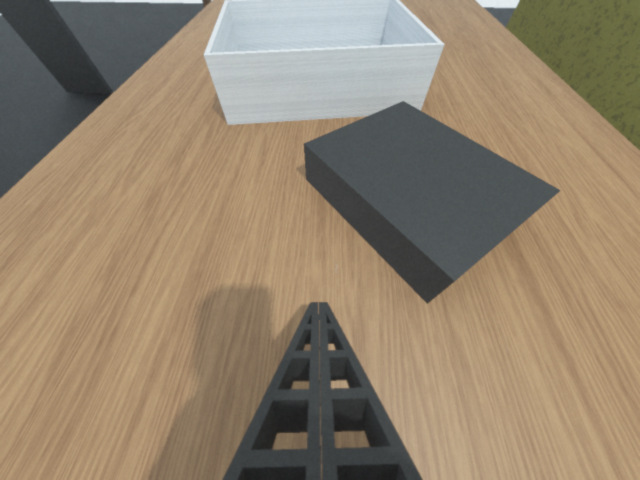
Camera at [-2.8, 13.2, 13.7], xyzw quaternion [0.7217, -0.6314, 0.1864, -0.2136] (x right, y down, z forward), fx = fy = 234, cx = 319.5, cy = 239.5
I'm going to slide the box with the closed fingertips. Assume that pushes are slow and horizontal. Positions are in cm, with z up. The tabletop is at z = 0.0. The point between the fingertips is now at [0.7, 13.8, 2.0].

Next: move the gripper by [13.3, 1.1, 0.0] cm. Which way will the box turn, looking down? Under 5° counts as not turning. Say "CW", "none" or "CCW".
CW
